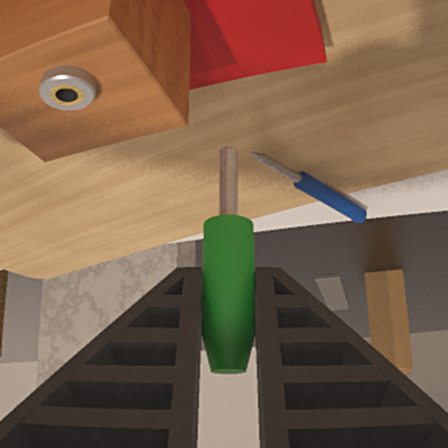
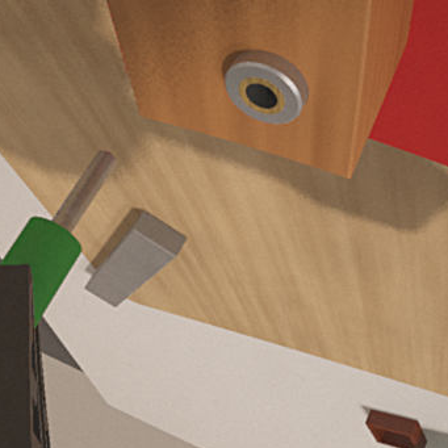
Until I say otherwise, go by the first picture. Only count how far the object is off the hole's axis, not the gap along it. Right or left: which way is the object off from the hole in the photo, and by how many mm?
Right, 33 mm

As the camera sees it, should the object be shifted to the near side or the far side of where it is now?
the near side

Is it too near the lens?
No

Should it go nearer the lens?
Yes
